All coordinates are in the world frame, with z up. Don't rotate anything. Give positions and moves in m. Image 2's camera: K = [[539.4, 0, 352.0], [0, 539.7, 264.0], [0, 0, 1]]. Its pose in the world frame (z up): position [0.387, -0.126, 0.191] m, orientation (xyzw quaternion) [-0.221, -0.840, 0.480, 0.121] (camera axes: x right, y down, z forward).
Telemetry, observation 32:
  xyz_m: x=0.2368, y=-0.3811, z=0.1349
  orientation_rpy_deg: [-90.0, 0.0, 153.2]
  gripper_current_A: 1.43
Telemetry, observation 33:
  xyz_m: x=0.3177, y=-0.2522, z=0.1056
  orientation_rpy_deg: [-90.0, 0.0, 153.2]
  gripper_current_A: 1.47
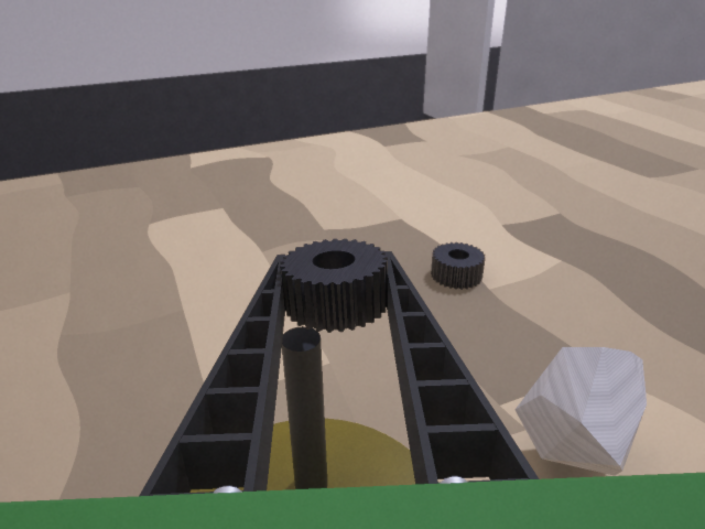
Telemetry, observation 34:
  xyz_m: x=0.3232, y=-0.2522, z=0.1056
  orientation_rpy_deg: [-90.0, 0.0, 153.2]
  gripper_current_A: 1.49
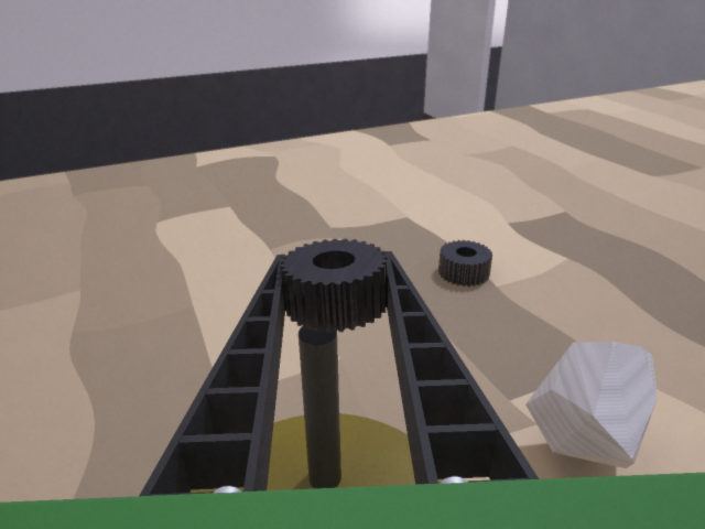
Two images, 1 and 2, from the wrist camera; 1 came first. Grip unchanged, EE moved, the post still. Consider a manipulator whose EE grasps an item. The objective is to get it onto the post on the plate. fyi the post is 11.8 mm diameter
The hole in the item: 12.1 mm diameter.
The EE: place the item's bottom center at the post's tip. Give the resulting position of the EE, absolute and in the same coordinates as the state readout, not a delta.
x=0.3285, y=-0.2549, z=0.0954
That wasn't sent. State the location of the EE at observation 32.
x=0.2368, y=-0.3811, z=0.1349
